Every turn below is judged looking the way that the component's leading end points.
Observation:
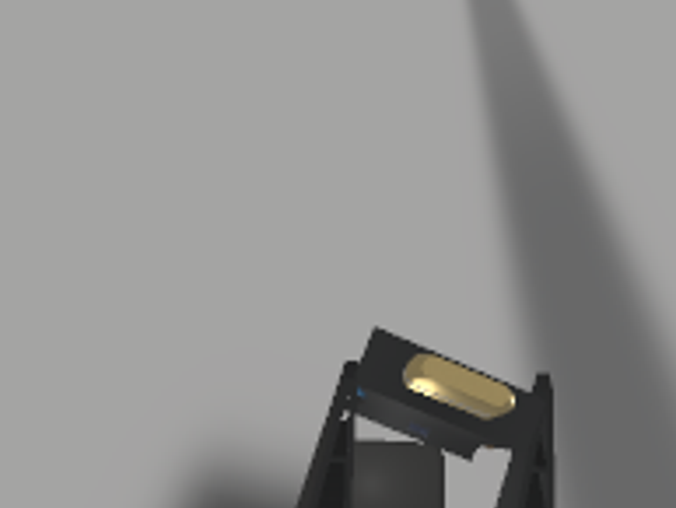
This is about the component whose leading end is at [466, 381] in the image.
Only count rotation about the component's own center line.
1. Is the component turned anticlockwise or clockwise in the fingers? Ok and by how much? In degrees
19° anticlockwise
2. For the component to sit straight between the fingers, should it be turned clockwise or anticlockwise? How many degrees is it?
19° clockwise
